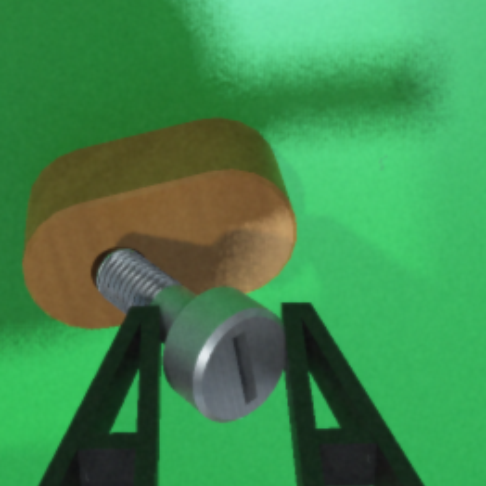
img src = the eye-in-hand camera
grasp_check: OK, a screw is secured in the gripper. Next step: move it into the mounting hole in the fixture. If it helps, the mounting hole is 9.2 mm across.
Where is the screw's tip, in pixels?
(118, 273)

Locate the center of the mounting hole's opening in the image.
(120, 272)

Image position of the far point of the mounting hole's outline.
(121, 297)

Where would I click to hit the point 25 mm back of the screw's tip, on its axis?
(221, 350)

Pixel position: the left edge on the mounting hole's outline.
(90, 274)

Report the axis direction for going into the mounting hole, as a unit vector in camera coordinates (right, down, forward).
[-0.09, -0.31, 0.95]

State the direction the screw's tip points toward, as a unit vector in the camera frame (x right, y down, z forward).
[-0.58, -0.18, 0.79]

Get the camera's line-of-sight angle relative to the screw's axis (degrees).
41°

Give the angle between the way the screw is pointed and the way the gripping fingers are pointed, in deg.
37°

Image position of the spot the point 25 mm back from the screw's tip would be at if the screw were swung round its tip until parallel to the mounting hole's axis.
(124, 386)

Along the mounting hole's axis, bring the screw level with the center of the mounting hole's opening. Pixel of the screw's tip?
(116, 240)

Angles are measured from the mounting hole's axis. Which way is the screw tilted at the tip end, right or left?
Left

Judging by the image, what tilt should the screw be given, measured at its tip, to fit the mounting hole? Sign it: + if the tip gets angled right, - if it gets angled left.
31°

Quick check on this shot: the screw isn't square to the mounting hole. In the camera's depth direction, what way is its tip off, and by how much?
Away from the camera, 4°

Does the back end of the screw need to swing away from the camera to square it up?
Yes

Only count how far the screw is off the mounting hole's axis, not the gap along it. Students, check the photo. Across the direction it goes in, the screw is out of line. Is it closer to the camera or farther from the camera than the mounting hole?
Closer

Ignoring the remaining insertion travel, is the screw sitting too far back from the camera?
No.
